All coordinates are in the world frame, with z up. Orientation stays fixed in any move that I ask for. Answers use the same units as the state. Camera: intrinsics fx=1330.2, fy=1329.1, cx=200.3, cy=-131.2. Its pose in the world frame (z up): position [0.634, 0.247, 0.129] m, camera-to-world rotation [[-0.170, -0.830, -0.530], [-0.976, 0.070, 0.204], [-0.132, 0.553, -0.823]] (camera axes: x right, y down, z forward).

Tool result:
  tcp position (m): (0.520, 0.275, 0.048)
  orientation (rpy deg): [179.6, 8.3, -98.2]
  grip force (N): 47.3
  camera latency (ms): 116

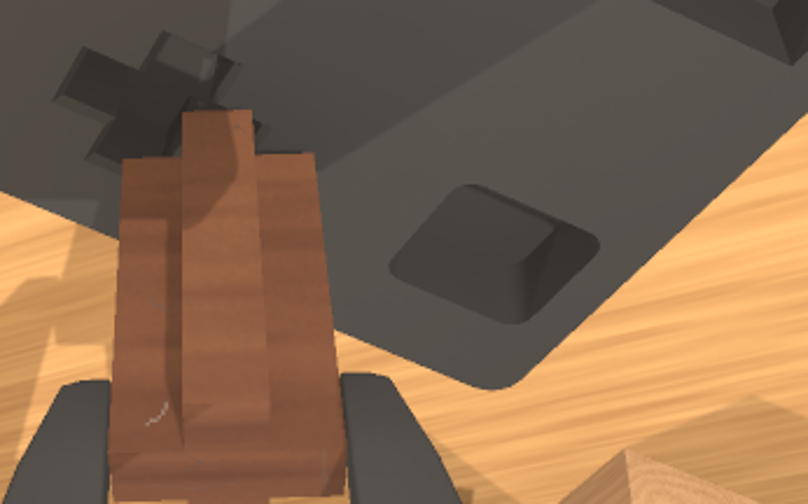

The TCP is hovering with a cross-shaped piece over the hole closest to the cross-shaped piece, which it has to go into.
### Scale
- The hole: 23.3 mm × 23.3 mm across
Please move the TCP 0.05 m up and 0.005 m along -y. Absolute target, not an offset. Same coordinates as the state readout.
(0.520, 0.270, 0.098)
